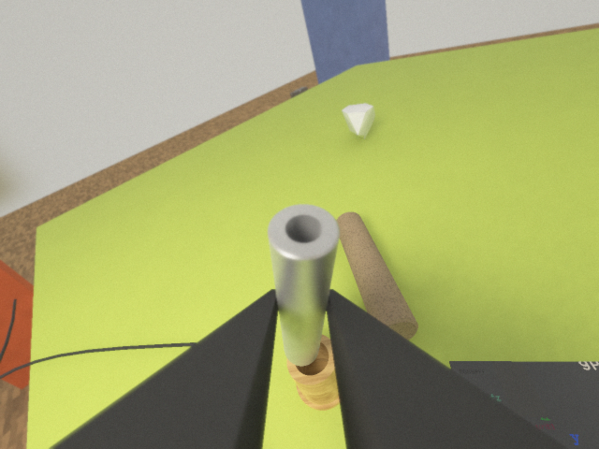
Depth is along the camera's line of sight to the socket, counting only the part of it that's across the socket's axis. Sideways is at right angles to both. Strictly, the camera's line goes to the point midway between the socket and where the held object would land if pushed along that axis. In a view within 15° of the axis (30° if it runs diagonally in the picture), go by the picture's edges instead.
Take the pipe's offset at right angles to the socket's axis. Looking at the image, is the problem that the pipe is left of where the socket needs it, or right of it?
It's left of it.
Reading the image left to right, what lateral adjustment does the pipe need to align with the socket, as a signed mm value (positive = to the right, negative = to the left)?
+2.3 mm
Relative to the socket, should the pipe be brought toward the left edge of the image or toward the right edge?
It should be brought toward the right edge.
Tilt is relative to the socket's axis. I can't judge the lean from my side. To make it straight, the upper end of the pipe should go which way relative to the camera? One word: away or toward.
away
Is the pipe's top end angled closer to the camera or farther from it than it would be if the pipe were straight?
It's angled closer to the camera.
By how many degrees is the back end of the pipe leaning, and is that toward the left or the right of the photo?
8°, toward the right.
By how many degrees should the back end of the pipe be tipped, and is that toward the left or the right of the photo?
8°, toward the left.
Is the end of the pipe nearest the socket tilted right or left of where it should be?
left
